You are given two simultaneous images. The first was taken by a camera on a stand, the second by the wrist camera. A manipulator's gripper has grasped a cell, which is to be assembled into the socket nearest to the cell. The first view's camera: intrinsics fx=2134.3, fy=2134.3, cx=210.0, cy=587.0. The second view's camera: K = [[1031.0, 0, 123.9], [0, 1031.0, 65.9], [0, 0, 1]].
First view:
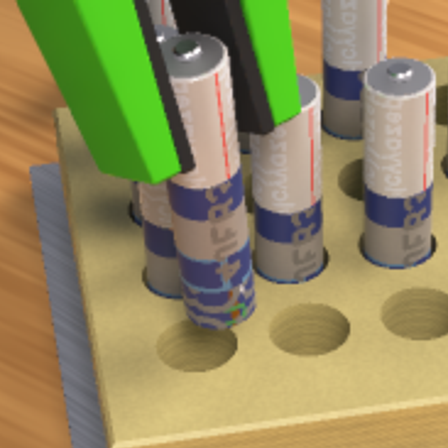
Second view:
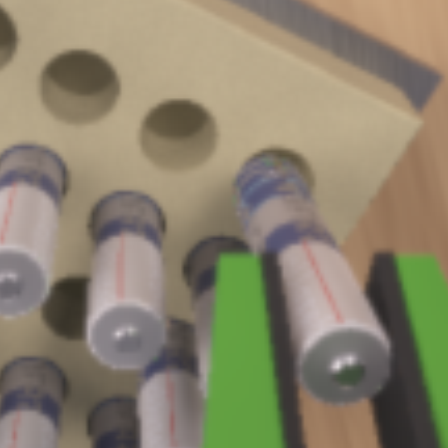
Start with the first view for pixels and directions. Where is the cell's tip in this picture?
(220, 306)

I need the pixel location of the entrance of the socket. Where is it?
(196, 345)

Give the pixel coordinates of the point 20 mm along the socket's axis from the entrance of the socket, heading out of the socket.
(188, 238)

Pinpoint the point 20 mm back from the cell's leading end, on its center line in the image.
(206, 199)

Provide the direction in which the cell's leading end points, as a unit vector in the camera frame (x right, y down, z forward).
[0.10, 0.65, 0.76]

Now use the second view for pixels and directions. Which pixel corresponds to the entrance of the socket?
(275, 183)

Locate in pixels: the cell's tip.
(266, 187)

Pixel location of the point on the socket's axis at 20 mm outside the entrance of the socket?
(295, 246)

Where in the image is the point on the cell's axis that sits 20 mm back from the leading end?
(296, 255)

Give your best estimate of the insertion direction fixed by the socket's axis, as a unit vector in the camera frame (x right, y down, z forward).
[0.00, -0.32, 0.95]

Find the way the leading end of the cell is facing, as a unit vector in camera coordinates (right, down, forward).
[-0.06, -0.32, 0.94]

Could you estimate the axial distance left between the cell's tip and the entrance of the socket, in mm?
8.2

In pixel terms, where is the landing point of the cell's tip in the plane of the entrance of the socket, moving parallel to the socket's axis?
(259, 164)

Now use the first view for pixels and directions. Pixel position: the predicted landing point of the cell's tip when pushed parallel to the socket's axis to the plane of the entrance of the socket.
(223, 348)

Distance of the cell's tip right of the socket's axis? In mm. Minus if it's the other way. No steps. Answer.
3.9

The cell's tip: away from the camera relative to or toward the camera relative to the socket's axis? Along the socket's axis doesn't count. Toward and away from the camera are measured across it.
toward

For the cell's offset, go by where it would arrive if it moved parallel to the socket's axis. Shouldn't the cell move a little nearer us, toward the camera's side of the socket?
No

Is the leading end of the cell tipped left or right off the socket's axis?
right

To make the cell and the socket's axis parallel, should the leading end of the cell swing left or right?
left

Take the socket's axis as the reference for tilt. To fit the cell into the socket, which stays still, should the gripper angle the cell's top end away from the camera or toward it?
Angle the top end 2 degrees away from the camera.

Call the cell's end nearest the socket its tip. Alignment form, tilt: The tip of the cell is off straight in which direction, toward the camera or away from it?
The tip is off straight by 2° away from the camera.

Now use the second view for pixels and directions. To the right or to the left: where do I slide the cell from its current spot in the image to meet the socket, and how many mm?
To the right, 1.4 mm

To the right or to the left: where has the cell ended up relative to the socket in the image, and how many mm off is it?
To the left, 1.4 mm
